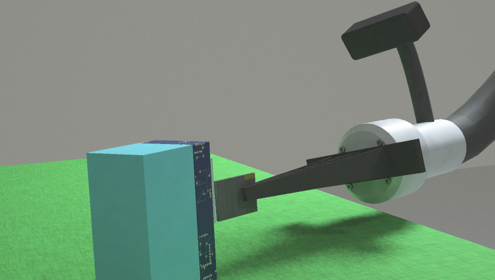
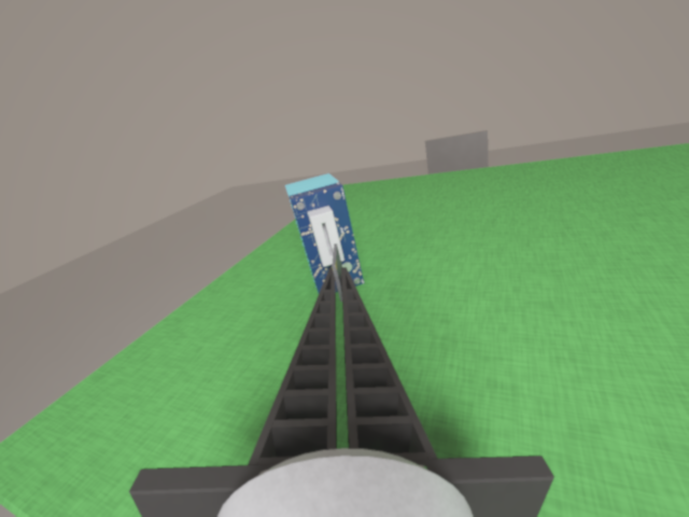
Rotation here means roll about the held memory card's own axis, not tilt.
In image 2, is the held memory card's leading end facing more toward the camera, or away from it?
away
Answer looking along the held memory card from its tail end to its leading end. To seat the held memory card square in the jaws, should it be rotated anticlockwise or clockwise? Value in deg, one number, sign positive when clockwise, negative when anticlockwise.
11
